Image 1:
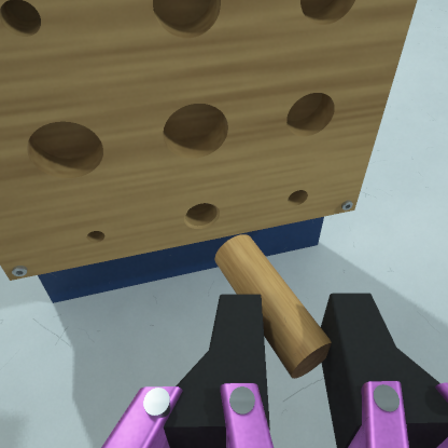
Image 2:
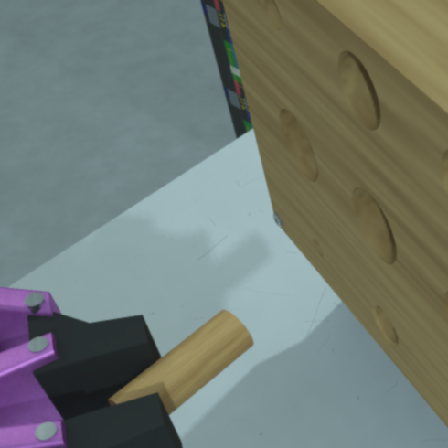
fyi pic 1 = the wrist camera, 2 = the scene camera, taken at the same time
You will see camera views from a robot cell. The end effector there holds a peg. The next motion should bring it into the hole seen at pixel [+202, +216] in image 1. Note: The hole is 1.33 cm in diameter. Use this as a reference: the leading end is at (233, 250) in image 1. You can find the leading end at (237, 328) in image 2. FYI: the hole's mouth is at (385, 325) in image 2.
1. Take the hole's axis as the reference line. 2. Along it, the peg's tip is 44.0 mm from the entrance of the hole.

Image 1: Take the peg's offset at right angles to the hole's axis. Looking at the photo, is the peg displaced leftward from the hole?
No
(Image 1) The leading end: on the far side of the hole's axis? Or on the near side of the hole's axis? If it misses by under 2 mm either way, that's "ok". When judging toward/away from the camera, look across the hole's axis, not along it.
near side
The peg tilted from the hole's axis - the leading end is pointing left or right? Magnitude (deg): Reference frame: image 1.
left, 15°
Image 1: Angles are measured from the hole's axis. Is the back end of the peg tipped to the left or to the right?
right
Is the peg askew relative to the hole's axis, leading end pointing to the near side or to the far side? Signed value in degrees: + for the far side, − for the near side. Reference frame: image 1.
-3
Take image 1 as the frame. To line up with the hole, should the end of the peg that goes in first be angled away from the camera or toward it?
away
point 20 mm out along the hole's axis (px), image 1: (212, 254)
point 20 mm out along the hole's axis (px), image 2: (329, 355)
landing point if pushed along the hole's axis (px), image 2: (380, 257)
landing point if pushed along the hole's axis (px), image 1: (202, 155)
